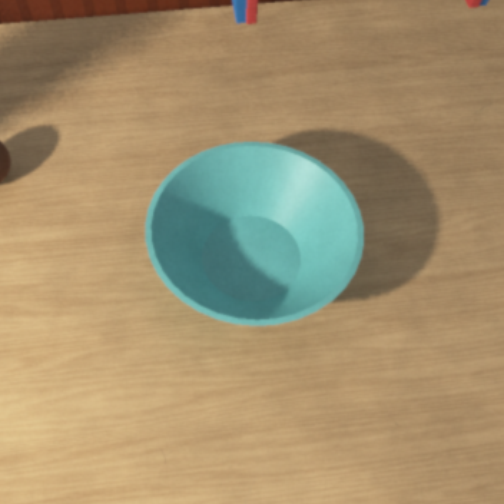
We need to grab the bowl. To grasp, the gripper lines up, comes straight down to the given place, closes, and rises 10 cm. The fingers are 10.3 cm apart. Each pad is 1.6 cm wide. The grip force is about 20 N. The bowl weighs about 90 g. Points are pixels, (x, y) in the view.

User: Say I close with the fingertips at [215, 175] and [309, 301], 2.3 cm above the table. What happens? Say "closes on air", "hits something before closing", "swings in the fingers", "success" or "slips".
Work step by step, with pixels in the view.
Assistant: Way in: a finger hits the bowl at [223, 148].
Answer: hits something before closing
